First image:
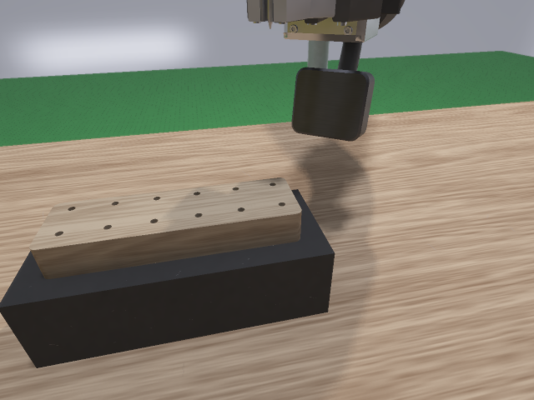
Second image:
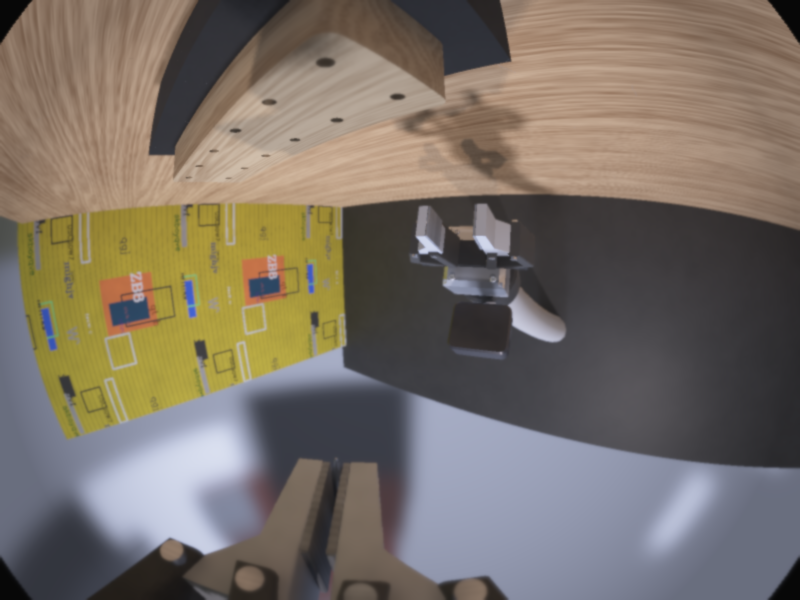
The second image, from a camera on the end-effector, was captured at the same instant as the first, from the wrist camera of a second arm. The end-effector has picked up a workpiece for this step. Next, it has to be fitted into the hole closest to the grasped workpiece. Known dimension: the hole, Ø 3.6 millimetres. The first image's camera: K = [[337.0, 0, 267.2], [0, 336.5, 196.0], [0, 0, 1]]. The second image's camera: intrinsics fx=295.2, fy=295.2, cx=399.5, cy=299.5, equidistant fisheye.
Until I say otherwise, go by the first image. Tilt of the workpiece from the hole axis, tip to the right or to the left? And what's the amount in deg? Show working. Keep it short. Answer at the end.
Tip at (270, 29)
10 mm back along its center line: (270, 2)
If it were straight, that would be at (270, 2)
The difference has a component of 0.1 px to the right
At about 2.37 px/mm, that's 0.1 / 2.37 = 0.0 mm
Its tail end leans asin(0.0 / 10) = 0° that way
Answer: 0 degrees
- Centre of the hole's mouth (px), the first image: (272, 184)
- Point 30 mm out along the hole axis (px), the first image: (272, 133)
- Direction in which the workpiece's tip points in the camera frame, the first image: [0.01, 0.88, 0.47]
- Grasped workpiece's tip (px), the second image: (336, 458)
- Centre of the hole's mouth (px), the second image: (325, 62)
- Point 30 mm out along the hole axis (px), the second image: (319, 220)
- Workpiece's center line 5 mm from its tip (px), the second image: (337, 475)
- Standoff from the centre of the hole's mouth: 77.9 mm
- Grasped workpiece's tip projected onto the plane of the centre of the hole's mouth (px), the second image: (322, 63)
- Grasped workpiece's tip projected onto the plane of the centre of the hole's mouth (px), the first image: (271, 184)
